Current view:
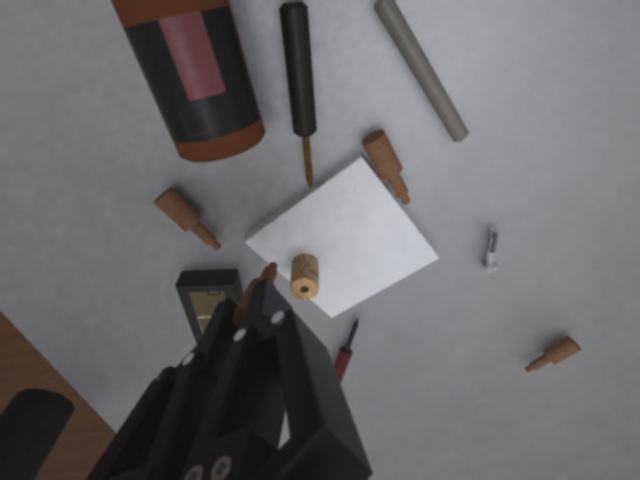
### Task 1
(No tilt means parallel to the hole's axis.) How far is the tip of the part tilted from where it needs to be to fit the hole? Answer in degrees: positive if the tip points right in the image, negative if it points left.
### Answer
+9°

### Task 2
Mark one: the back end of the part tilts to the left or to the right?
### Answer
left

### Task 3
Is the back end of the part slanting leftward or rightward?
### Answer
It slants leftward.

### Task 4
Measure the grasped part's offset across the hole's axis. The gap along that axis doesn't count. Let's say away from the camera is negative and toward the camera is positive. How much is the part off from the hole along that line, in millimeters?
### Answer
+22 mm

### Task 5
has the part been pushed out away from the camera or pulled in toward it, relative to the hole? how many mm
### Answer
pulled in toward the camera, 22 mm

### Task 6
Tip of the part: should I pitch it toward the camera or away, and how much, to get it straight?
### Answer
Toward, 8°

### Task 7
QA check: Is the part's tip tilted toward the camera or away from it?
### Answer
The tip is tilted 8° away from the camera.

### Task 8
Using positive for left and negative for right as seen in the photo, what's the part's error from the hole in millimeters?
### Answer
+18 mm

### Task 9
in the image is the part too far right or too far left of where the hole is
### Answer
too far left

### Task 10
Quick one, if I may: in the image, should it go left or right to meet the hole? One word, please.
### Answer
right
